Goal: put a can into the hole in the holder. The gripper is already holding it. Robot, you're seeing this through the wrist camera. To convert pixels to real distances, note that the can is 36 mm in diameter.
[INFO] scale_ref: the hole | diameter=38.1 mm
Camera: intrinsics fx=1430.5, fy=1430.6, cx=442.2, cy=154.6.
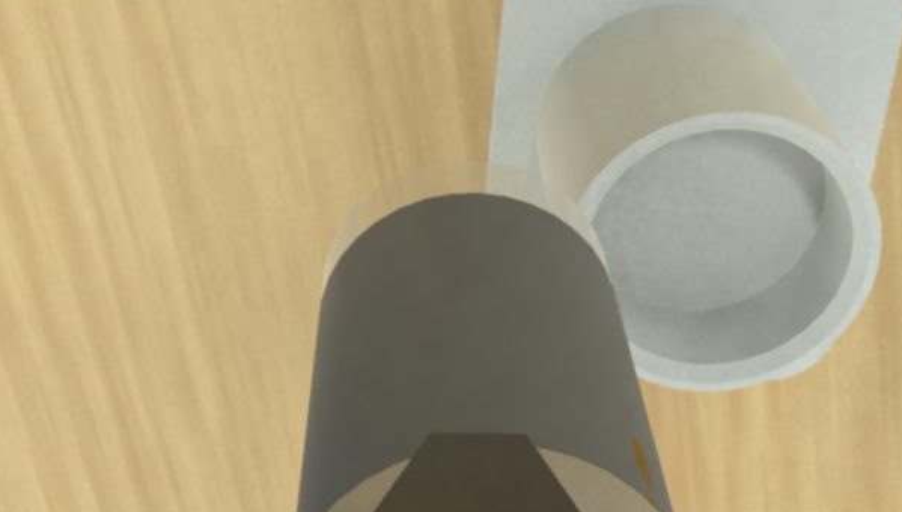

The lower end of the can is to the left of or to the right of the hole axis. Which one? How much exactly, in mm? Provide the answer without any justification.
Left, 34 mm
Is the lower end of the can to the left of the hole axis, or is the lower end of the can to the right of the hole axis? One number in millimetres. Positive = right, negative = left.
-34
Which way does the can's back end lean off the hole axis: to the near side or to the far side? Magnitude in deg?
Near side, 1°
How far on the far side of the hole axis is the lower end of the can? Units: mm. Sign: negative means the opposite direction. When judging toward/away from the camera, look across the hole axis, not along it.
-16
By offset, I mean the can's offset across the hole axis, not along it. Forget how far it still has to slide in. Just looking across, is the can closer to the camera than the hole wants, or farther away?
closer
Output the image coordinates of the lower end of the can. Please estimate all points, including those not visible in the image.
(465, 282)
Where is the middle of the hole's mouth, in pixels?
(721, 258)
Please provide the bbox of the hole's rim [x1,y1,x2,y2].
[586, 135, 856, 371]
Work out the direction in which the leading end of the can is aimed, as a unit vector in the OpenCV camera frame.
[-0.02, -0.40, 0.92]
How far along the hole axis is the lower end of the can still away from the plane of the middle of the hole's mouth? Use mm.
17 mm
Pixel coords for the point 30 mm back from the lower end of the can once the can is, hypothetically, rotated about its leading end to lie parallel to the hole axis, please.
(475, 422)
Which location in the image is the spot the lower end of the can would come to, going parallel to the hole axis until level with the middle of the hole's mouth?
(460, 220)
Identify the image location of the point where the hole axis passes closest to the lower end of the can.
(747, 321)
